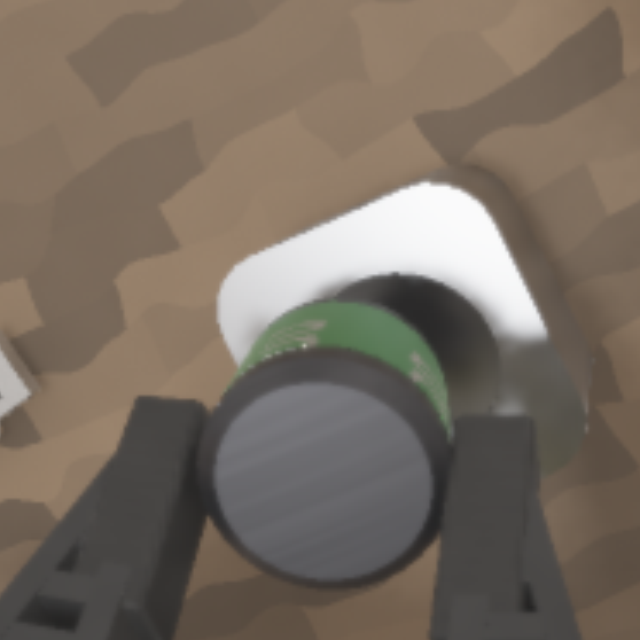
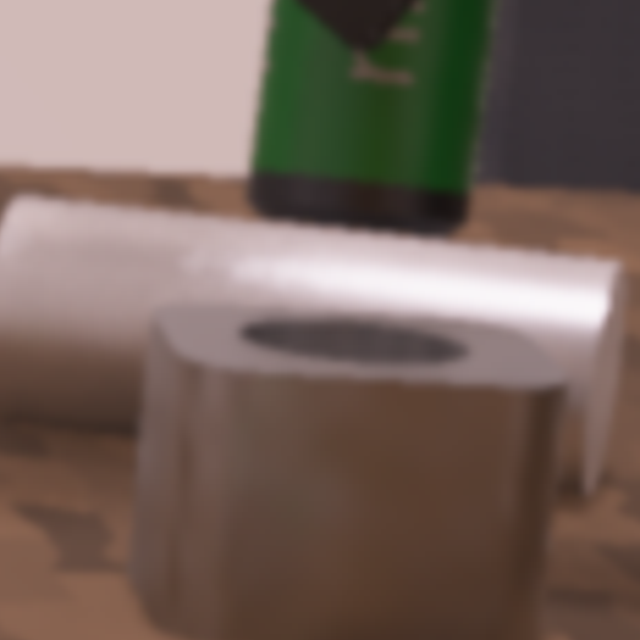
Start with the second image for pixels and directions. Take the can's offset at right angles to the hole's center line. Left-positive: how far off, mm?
1.3 mm
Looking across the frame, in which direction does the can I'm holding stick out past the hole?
To the left.
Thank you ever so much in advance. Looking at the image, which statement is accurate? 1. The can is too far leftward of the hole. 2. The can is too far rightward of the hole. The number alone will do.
1
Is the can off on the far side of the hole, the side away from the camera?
No
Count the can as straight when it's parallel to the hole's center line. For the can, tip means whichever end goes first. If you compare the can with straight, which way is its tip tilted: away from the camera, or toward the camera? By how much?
Toward the camera, 9 degrees
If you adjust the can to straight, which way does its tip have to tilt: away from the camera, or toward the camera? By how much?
Away from the camera, 9 degrees
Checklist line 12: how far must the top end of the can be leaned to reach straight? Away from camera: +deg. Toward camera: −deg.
-9°
